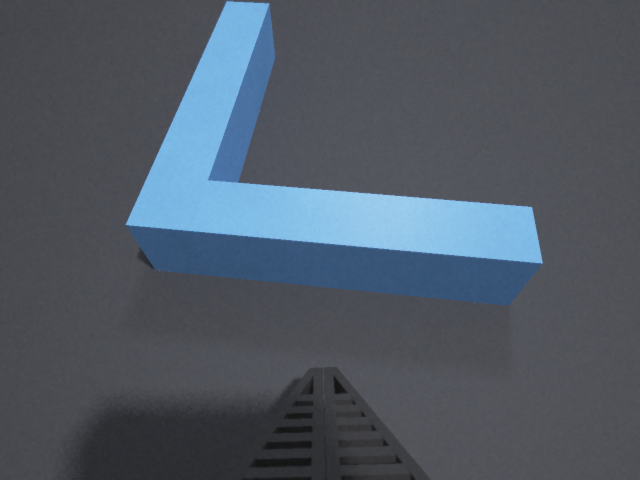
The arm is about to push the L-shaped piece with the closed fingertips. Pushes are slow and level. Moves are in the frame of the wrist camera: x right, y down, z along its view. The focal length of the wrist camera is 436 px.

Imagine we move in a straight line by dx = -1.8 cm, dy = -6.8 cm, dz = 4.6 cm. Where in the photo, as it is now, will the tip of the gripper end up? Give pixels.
[279, 182]

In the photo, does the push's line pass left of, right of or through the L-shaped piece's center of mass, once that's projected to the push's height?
Through it

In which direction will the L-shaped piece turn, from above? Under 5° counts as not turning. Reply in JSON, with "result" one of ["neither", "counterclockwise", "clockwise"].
{"result": "neither"}

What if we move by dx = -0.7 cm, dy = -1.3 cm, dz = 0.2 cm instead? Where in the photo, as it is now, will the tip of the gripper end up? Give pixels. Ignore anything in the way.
[299, 345]
